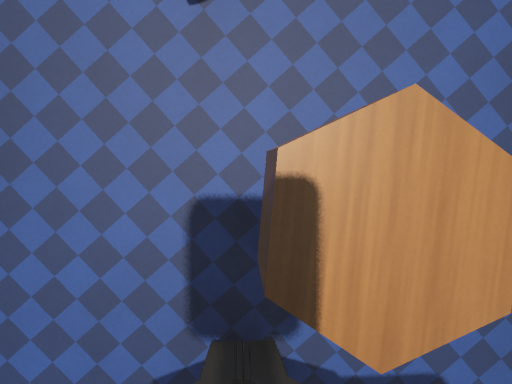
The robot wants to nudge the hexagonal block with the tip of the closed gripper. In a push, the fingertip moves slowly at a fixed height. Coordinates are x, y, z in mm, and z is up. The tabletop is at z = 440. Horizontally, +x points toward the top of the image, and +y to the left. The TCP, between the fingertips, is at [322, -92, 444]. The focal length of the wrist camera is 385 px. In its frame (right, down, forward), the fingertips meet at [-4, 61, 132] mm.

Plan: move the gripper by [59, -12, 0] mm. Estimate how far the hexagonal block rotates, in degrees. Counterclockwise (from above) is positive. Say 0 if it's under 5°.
-32

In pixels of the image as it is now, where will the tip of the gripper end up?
[279, 197]

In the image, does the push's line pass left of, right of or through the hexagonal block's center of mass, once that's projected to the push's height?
Left of it
